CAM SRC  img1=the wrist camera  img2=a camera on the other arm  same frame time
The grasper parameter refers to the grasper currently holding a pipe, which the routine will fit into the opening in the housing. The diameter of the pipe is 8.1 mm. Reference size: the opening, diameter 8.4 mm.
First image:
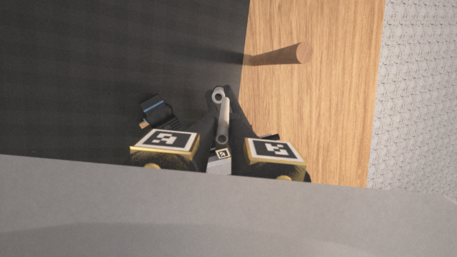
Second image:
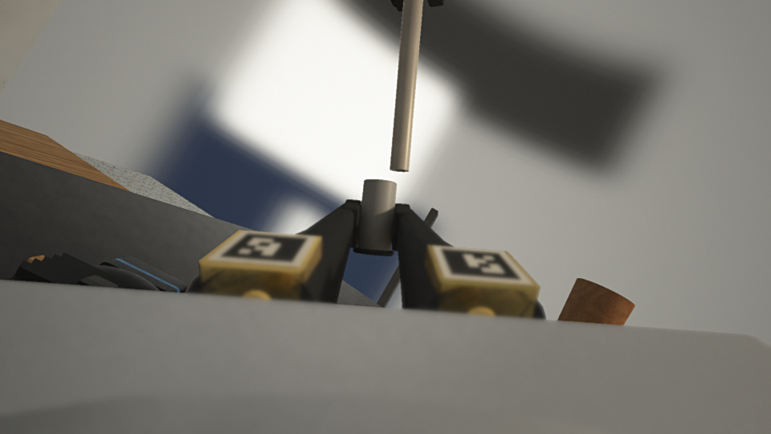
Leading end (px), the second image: (399, 170)
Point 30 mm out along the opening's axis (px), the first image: (216, 103)
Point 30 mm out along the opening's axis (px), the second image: (387, 112)
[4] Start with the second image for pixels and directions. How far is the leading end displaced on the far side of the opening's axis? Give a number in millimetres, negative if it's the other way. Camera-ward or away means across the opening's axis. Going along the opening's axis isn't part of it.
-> -5
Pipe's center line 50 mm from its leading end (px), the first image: (224, 115)
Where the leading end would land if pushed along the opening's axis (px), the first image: (225, 99)
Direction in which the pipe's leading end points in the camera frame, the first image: [0.01, -0.38, 0.92]
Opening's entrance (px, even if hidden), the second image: (380, 181)
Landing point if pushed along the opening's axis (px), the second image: (398, 181)
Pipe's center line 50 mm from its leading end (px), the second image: (409, 50)
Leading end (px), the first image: (225, 100)
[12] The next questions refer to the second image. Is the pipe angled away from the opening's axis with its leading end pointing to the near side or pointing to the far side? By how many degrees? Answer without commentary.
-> Far side, 2.3 degrees
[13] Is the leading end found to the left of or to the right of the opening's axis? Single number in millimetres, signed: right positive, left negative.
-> +7
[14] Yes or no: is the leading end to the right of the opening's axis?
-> Yes
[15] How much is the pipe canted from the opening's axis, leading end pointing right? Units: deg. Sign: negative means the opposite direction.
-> +0.8
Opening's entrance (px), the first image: (218, 97)
